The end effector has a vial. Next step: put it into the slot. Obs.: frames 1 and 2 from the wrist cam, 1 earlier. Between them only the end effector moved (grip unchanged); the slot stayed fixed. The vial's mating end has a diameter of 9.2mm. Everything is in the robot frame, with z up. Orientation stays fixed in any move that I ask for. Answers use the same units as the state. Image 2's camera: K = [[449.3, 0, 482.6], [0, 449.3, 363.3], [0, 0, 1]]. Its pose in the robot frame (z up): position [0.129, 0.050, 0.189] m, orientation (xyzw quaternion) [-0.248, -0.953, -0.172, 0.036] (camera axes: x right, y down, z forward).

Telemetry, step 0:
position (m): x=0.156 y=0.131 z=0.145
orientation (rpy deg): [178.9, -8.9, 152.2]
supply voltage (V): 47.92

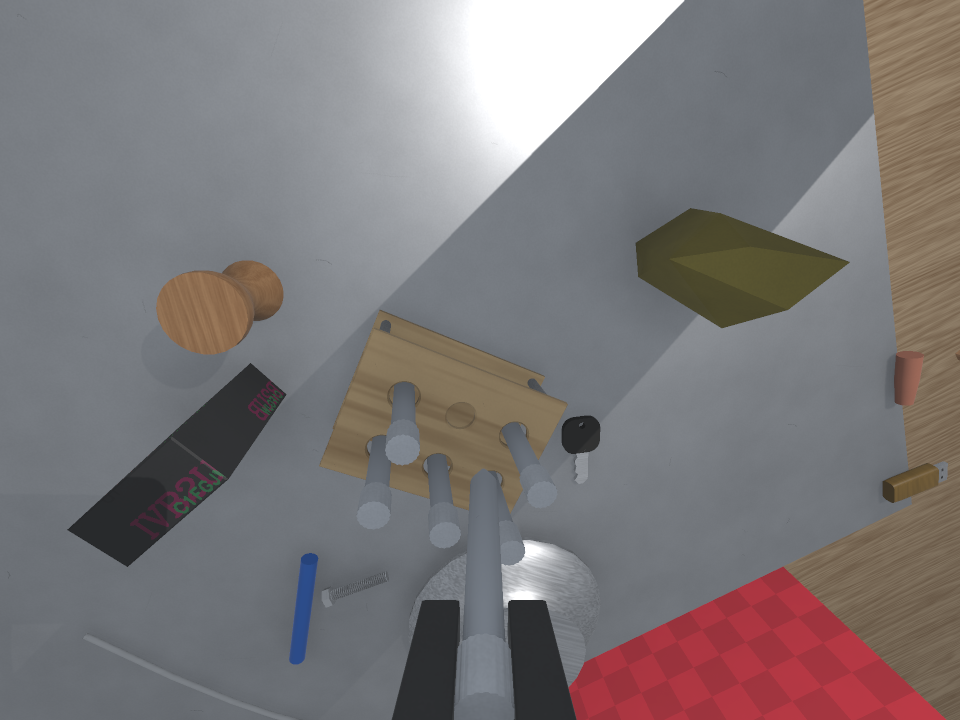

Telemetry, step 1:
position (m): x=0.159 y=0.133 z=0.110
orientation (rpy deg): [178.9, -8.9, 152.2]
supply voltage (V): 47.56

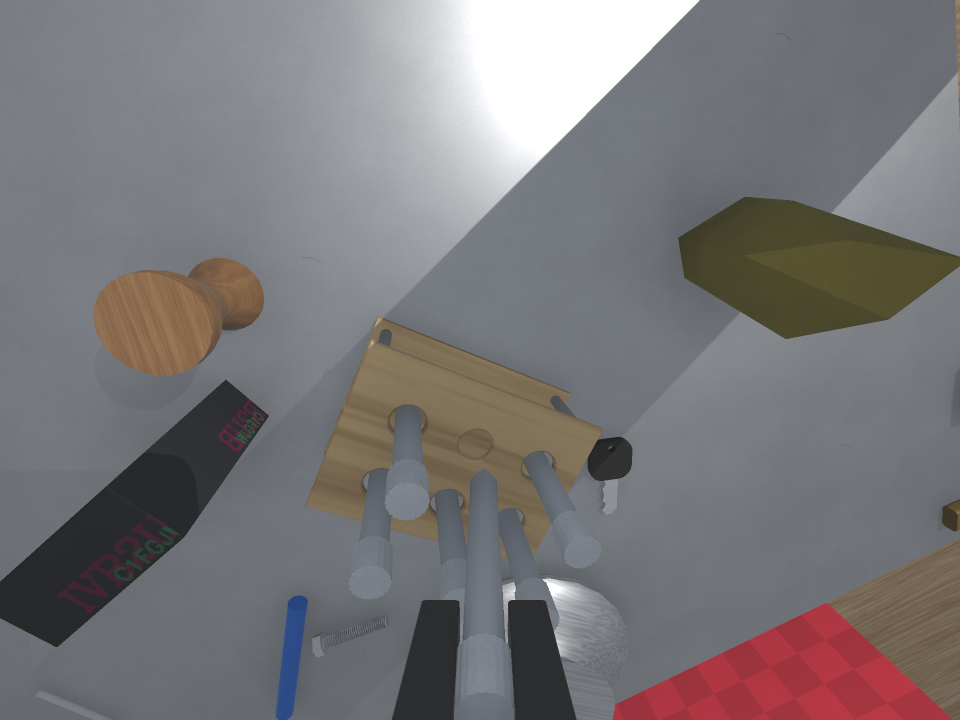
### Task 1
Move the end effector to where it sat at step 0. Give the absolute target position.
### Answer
x=0.156 y=0.131 z=0.145
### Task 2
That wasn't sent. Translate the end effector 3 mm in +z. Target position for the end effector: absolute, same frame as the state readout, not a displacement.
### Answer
x=0.159 y=0.133 z=0.113
